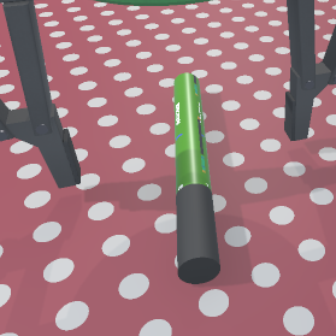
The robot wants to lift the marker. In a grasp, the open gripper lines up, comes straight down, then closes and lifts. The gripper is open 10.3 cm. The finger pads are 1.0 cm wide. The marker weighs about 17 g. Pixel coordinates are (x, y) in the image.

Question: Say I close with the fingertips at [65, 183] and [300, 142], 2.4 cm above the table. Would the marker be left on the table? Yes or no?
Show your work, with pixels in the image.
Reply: Way in: clear.
Between the pads: nothing. They close 0.8 cm short of it.
Answer: Yes
